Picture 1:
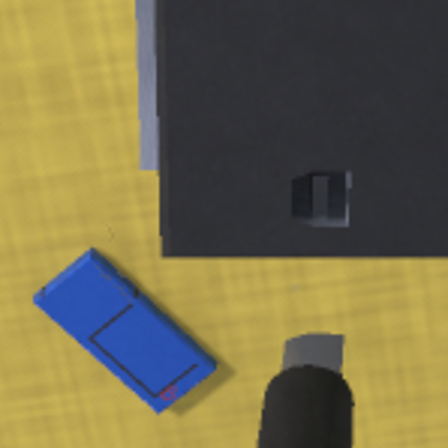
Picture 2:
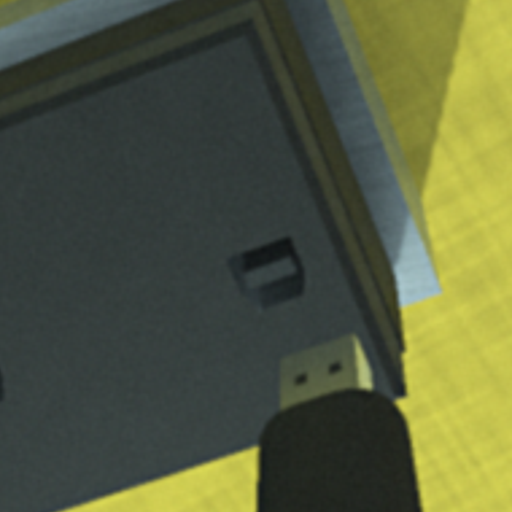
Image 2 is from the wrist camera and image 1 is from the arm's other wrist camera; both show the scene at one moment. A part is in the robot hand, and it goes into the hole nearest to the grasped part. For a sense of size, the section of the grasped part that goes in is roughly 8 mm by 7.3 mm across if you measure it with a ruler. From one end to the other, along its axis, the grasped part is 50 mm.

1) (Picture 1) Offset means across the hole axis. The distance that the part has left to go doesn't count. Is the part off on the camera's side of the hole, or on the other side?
the other side
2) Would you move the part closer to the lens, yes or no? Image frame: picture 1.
Yes
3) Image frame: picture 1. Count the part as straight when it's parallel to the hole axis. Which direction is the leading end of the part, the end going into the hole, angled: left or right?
right
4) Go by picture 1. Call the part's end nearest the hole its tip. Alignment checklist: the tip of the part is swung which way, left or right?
right
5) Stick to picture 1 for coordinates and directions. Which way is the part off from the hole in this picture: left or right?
left
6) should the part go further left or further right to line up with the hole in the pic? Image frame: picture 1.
further right
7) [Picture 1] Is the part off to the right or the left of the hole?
It's off to the left.
